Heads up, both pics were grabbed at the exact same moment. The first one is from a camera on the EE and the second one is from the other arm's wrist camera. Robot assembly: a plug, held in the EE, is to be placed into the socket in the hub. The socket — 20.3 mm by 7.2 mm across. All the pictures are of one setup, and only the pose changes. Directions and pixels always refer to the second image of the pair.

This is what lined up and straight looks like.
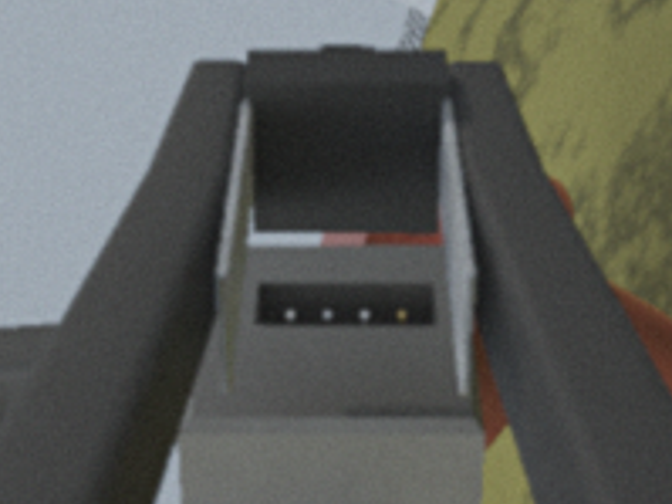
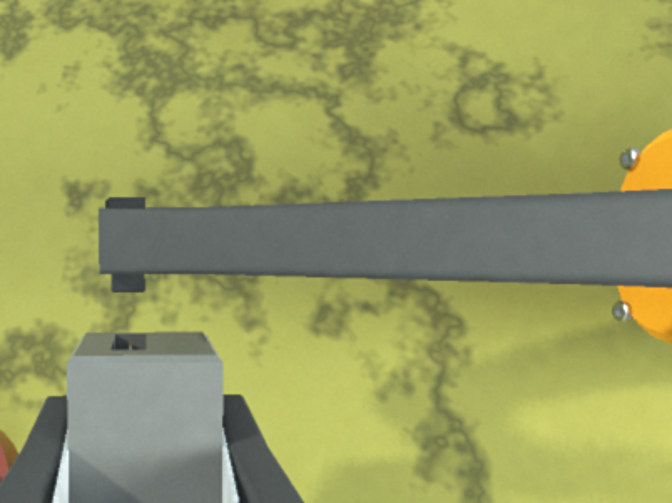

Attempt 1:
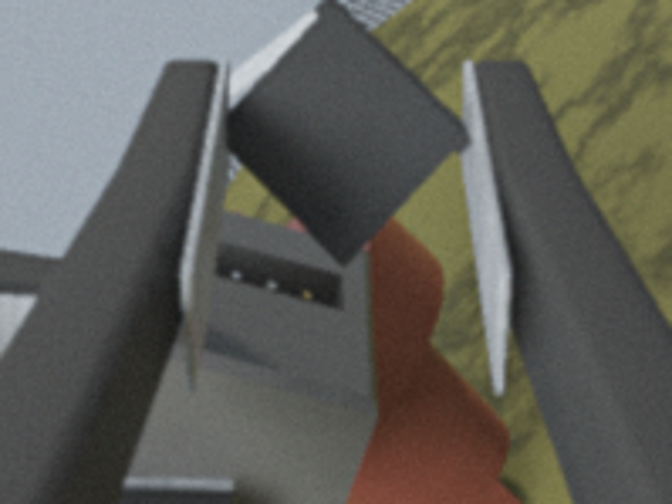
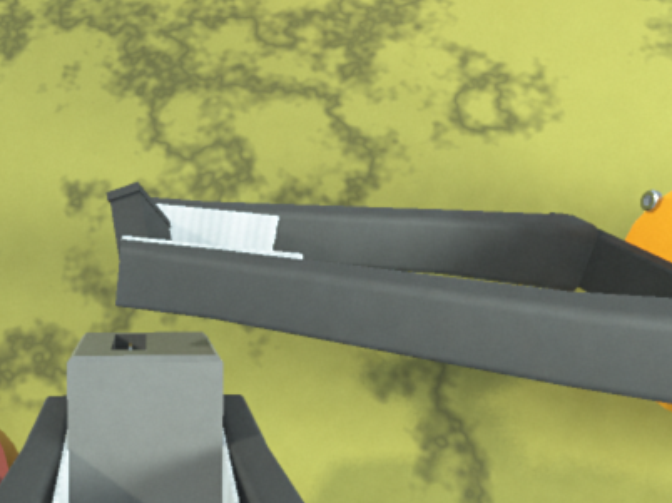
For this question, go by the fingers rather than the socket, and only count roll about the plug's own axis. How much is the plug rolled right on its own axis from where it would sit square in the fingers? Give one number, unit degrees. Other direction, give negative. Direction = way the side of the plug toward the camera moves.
-11
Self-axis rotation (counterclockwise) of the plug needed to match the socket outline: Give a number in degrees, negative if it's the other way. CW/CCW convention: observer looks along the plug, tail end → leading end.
19
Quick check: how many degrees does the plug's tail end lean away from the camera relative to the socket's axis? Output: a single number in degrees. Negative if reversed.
26
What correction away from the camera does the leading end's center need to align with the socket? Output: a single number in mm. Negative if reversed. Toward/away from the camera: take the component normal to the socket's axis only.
1

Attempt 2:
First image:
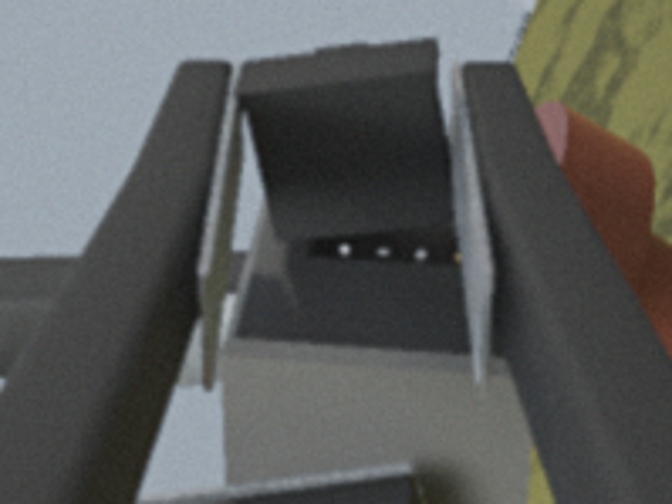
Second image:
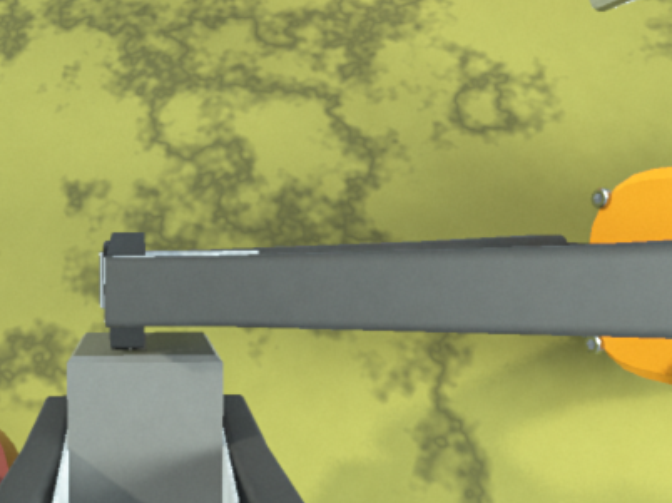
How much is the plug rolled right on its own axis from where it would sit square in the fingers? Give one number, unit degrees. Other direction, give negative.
-6
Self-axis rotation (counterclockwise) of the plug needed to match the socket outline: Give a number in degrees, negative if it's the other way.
0
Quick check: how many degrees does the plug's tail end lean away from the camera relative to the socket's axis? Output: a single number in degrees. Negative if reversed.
-11
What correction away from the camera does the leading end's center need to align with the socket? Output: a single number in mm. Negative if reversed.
4

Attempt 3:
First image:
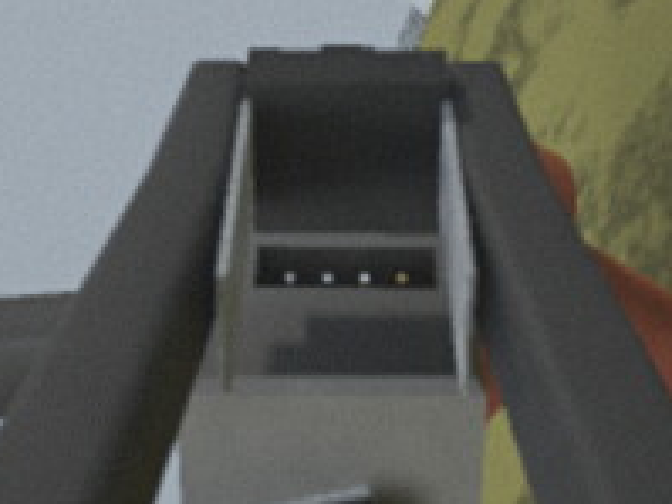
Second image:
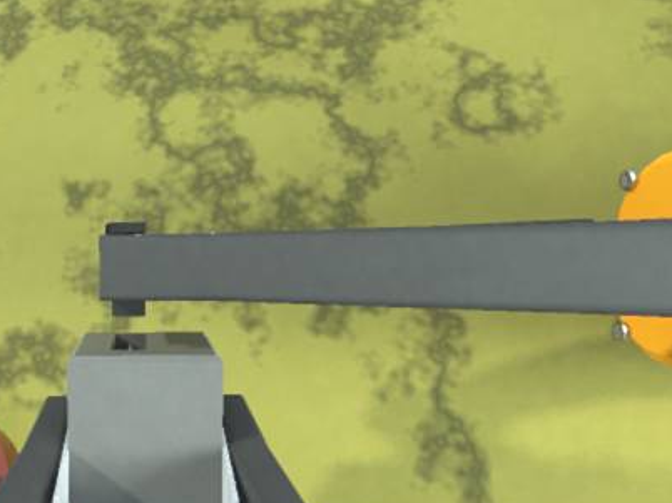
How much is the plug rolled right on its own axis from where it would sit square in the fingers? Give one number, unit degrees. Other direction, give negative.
0
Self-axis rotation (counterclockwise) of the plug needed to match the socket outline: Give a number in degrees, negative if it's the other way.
0
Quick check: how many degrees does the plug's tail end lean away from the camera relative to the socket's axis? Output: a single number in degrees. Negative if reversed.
0
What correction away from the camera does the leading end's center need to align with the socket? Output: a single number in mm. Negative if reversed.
0

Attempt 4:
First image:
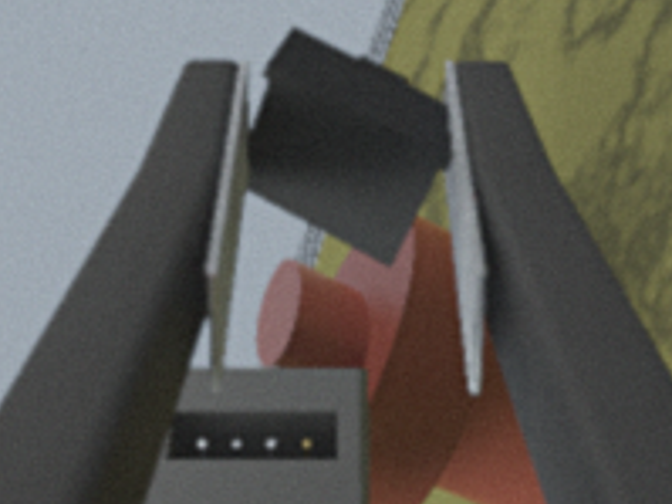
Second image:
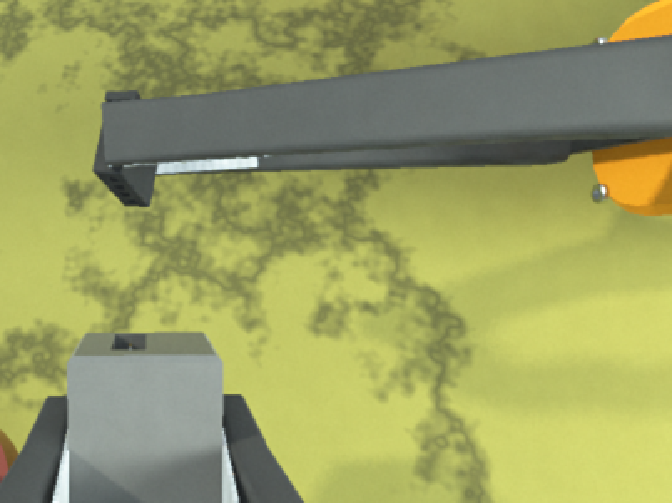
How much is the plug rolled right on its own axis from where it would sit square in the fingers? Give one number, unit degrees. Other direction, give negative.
-22
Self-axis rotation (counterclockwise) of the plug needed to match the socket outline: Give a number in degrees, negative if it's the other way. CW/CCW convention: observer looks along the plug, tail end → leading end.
20
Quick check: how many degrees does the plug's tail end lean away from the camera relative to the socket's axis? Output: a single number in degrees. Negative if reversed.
17
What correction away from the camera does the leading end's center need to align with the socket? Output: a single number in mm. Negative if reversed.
-8
